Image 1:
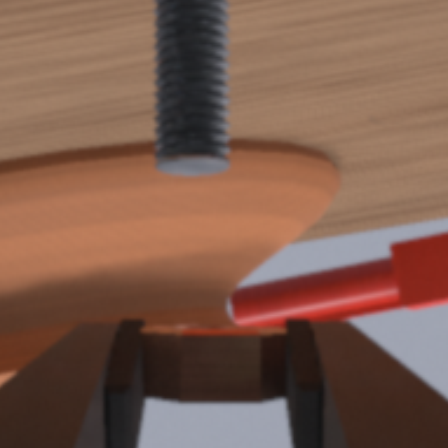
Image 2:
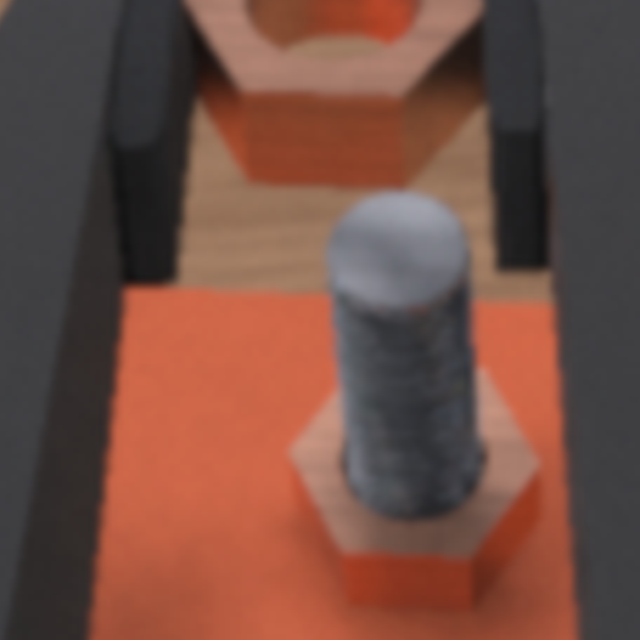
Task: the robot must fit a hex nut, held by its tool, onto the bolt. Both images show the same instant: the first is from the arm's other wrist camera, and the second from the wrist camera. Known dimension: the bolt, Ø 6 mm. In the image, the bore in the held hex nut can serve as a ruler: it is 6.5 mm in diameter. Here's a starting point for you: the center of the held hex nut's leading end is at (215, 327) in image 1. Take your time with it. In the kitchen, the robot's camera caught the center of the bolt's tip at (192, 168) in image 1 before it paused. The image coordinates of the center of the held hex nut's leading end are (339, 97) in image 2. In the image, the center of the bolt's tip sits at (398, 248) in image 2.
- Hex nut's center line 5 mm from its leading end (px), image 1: (214, 395)
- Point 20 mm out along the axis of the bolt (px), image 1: (193, 432)
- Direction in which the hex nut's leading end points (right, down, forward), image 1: [0.01, -1.00, 0.04]
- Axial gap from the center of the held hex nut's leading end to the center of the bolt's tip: 12.4 mm
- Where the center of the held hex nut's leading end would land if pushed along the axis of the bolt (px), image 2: (356, 288)
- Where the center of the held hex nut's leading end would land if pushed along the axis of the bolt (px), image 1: (214, 162)
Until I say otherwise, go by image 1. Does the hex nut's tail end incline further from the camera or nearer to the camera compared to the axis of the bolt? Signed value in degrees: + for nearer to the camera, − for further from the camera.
-7
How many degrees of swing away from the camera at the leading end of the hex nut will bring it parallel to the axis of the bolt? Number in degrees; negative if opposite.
7
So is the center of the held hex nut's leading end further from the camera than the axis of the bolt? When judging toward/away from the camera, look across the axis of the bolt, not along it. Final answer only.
No
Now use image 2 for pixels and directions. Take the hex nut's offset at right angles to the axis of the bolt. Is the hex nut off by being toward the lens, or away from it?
Toward the lens, 1.8 mm.
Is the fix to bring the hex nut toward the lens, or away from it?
Away from the lens, 1.8 mm.
